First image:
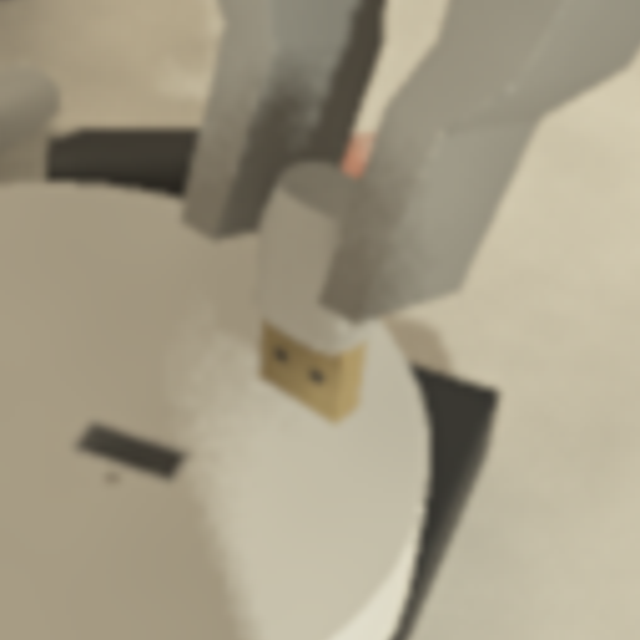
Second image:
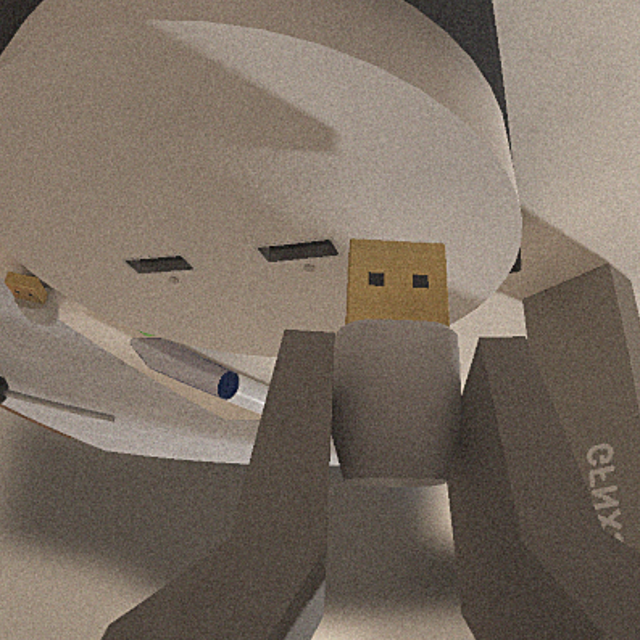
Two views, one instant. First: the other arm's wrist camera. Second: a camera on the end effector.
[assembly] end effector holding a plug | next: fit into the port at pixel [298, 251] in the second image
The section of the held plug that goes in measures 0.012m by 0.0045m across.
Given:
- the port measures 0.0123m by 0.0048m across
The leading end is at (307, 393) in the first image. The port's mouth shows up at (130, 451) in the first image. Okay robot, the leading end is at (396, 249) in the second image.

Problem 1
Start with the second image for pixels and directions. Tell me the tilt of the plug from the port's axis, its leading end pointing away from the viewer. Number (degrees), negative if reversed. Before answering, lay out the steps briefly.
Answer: Leading end at (396, 249)
20 mm back along its center line: (396, 401)
If it were straight, that would be at (397, 400)
The difference has a component of 0.3 px away from the viewer
At about 2.56 px/mm, that's 0.3 / 2.56 = 0.1 mm
Its tail end leans asin(0.1 / 20) = 0° that way
Answer: 0

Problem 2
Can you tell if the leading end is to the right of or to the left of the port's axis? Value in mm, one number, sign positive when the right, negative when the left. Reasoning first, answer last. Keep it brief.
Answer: Leading end at (396, 249), port at (298, 251)
Gap along the axis ≈ 8.0 mm
Pushed straight in, it lands at (395, 198)
Its miss has a component of 94.3 px to the right
Scale that way ≈ 6.84 px/mm
Offset = 94.3 / 6.84 = 13.8 mm
Answer: 13.8

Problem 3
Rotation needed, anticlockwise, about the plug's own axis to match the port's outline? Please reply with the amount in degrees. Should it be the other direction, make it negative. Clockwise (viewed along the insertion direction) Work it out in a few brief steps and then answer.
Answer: Across its leading end, its midline runs from (349, 246) to (442, 251)
Matched to the port, that would run from (350, 254) to (442, 243)
So it's rolled about 19° clockwise
Answer: 19

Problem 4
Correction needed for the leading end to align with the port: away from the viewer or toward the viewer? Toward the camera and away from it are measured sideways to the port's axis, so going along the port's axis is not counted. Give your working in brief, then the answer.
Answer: The second image: leading end at (396, 249), port at (298, 251)
The first image: leading end at (307, 393), port at (130, 451)
Let g be the gap along the axis, d the offset away from the second image's camera, and s the offset to the right in the second image
s ≈ 13.8 mm
In the second image it looks -1.5 mm out along the axis: 0.86 g + 0.5 d - 0.05 s = -1.5
In the first image it looks 7.2 mm out along the axis: 0.71 g - 0.53 d - 0.47 s = 7.2
Solving: g = 7.9 mm, d = -15.2 mm
Answer: away
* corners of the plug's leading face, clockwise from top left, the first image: (256, 378), (281, 359), (360, 407), (335, 427)
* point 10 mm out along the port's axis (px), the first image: (132, 389)
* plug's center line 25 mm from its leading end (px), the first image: (324, 222)
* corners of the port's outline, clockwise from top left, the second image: (256, 247), (330, 239), (339, 254), (268, 262)
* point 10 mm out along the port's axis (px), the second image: (292, 308)
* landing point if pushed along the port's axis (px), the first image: (302, 441)
